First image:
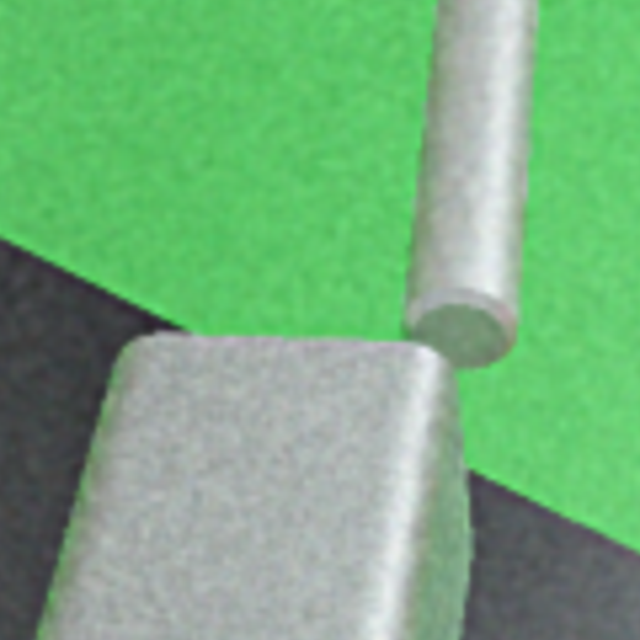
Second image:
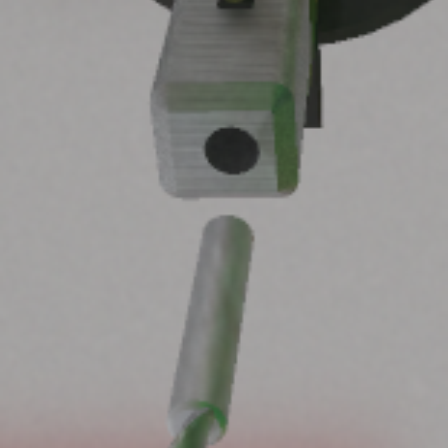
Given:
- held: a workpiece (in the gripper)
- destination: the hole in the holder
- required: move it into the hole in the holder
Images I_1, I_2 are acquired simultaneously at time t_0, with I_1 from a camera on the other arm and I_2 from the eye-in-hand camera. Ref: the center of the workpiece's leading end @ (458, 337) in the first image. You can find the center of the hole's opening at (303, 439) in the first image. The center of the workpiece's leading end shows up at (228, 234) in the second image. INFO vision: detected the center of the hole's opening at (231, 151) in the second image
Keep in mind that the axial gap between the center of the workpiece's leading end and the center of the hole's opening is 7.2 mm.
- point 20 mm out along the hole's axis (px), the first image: (359, 173)
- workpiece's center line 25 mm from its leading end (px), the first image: (485, 35)
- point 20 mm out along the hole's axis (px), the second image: (215, 251)
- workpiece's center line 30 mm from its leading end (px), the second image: (201, 394)
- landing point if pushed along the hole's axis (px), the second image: (234, 199)
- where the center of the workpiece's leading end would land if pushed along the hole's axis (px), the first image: (442, 440)

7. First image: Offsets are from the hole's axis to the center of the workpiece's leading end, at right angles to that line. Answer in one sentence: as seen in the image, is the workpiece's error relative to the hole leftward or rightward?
Its error is rightward.

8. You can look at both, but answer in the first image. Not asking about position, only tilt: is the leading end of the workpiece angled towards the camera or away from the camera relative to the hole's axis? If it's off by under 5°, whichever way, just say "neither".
neither

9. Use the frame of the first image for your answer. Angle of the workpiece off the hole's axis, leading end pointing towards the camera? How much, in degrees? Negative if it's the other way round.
1

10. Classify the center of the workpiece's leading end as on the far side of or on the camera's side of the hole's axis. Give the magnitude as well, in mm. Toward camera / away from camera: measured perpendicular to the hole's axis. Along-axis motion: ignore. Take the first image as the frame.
camera's side, 2 mm

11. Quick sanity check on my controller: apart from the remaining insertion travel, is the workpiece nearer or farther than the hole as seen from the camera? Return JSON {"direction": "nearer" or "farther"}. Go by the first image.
{"direction": "nearer"}

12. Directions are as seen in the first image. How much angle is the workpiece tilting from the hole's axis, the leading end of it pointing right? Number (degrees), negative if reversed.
3

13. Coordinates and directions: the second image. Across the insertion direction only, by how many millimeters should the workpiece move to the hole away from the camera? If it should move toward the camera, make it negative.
-7 mm

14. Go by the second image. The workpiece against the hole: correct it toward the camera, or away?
toward the camera
